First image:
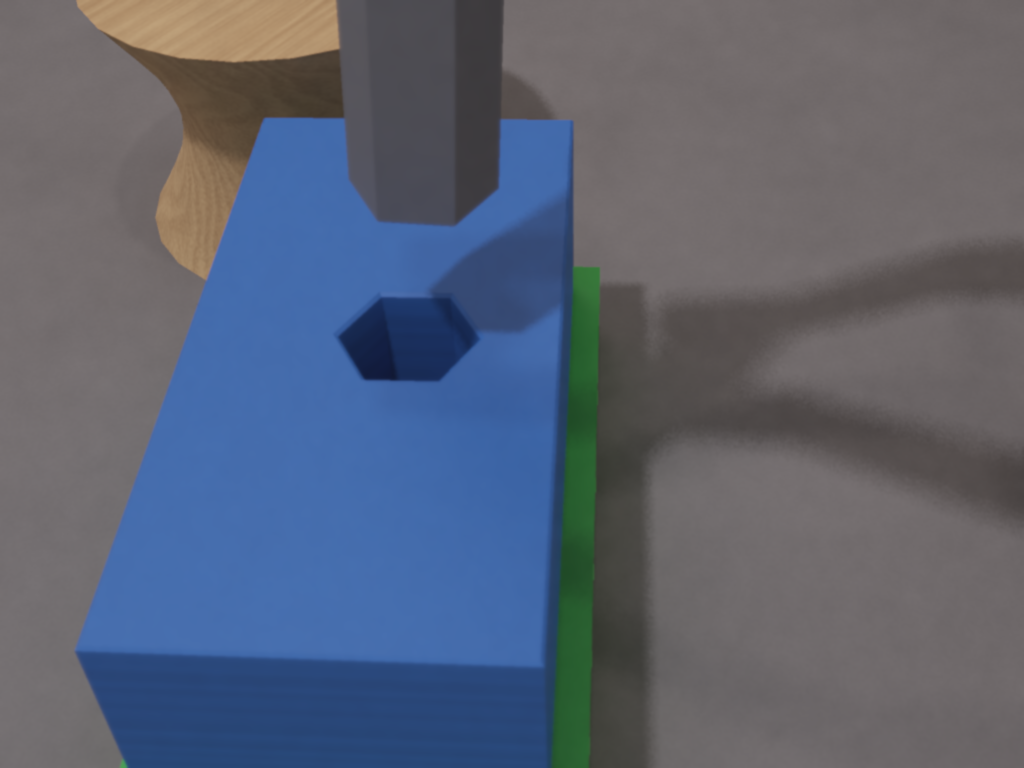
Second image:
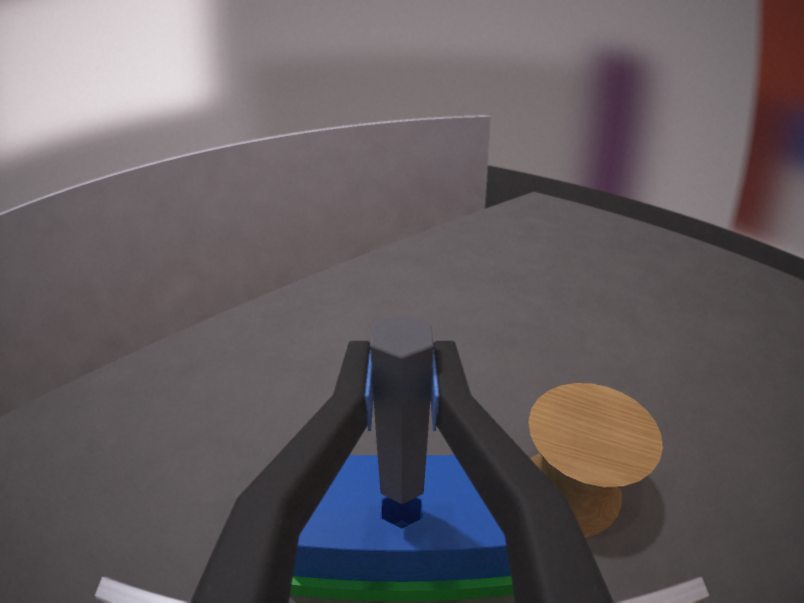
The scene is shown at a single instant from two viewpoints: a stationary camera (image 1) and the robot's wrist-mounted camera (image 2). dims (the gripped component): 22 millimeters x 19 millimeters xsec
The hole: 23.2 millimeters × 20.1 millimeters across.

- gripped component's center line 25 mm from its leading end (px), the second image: (402, 452)
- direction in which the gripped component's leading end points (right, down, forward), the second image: [0.00, 0.84, 0.54]
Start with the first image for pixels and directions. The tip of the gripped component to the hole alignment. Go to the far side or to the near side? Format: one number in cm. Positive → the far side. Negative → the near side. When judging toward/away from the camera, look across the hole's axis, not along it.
0.07
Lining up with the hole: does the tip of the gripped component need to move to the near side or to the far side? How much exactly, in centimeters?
0.07 cm to the far side
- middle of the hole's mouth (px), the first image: (408, 335)
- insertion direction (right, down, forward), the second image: [0.00, 0.87, 0.49]
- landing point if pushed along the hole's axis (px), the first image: (437, 335)
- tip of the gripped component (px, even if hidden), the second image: (402, 484)
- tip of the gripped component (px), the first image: (423, 186)
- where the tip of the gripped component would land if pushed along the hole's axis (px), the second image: (402, 516)
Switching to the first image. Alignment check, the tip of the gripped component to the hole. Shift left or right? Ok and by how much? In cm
0.47 cm left
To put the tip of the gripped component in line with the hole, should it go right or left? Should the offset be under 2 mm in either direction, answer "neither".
left
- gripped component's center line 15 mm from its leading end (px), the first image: (421, 97)
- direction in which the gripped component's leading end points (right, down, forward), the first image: [-0.03, 0.72, 0.70]
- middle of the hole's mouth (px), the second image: (401, 508)
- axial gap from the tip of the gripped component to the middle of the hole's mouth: 2.91 cm
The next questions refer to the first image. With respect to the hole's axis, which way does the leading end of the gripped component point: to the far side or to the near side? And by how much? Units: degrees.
1° to the far side
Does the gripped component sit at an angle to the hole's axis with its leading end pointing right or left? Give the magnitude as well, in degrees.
3° left
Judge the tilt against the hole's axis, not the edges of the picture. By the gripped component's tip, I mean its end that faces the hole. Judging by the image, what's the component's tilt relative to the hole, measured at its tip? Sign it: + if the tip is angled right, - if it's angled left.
-3°
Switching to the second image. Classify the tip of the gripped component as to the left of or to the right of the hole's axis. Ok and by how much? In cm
0.01 cm right
